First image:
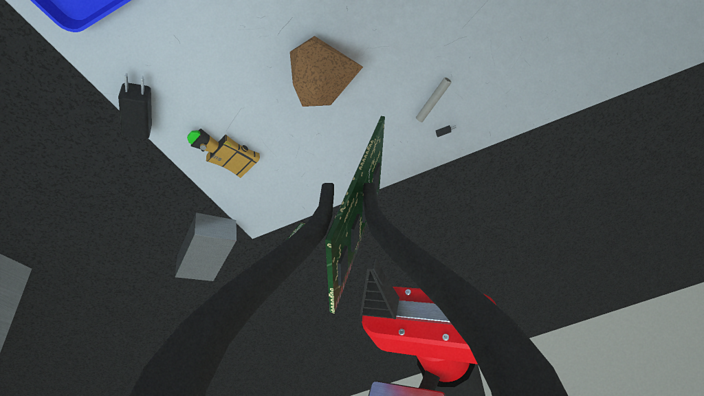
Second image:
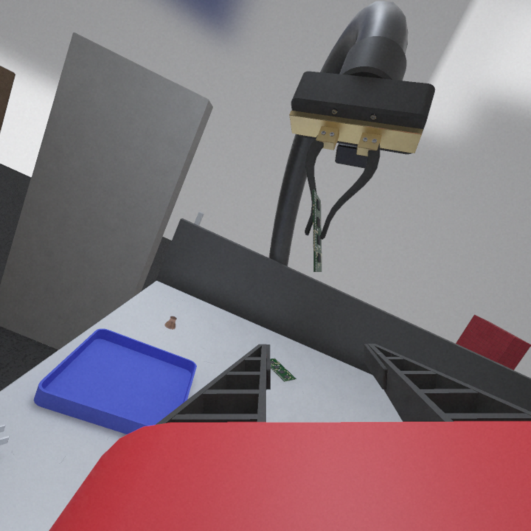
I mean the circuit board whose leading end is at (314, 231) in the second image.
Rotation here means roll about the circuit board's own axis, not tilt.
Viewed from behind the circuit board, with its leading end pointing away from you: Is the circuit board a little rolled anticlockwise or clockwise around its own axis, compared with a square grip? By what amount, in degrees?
Clockwise, 17.0 deg

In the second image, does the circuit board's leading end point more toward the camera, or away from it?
Toward

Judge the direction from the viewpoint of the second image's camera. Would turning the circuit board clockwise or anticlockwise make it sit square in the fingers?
Clockwise
